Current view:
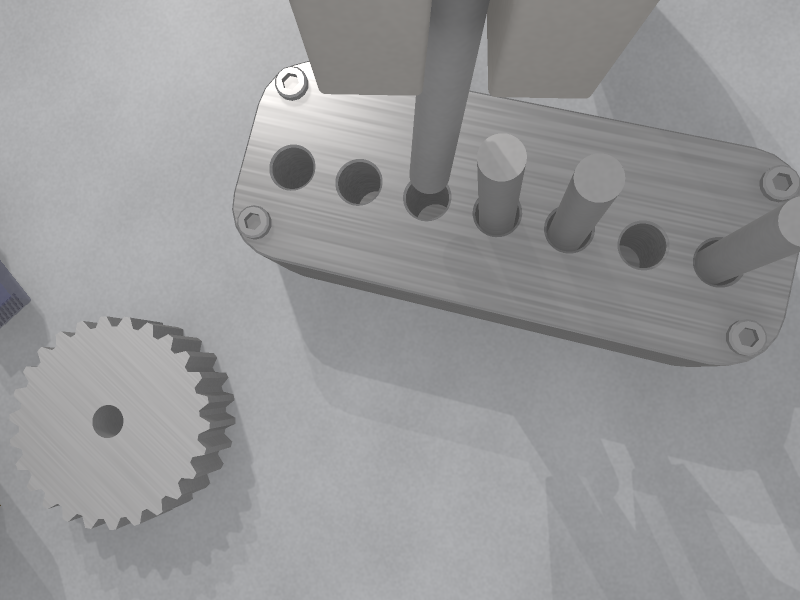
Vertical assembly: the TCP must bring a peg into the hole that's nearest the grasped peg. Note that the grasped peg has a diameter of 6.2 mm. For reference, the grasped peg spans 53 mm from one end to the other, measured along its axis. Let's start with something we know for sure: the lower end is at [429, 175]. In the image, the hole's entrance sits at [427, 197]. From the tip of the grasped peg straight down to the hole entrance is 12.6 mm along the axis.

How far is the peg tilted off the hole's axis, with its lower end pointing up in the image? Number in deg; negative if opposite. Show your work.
Lower end at [429, 175]
30 mm back along its center line: [444, 75]
If it were straight, that would be at [409, 104]
The difference has a component of 29.1 px up in the image
At about 8.45 px/mm, that's 29.1 / 8.45 = 3.4 mm
Its tail end leans asin(3.4 / 30) = 7° that way, so its lower end points down in the image
Answer: -7

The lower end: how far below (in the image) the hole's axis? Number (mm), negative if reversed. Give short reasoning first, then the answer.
Lower end at [429, 175], hole at [427, 197]
Gap along the axis ≈ 12.6 mm
Pushed straight in, it lands at [434, 194]
Its miss has a component of 2.6 px up in the image
Scale that way ≈ 5.71 px/mm
Offset = 2.6 / 5.71 = 0.5 mm
Answer: -0.5

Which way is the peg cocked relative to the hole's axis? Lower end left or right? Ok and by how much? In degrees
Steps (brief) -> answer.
Lower end at [429, 175]
30 mm back along its center line: [444, 75]
If it were straight, that would be at [409, 104]
The difference has a component of 34.8 px right
At about 8.73 px/mm, that's 34.8 / 8.73 = 4.0 mm
Its tail end leans asin(4.0 / 30) = 8° that way, so its lower end points left
Answer: Left, 8°

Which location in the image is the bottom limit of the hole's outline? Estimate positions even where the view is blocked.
[427, 218]

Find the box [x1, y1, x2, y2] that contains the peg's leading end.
[409, 156, 449, 193]

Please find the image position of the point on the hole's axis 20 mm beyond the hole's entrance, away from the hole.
[416, 164]

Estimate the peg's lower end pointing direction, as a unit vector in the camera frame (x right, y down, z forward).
[-0.02, 0.21, 0.98]

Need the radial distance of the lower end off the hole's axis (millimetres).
1.4 mm
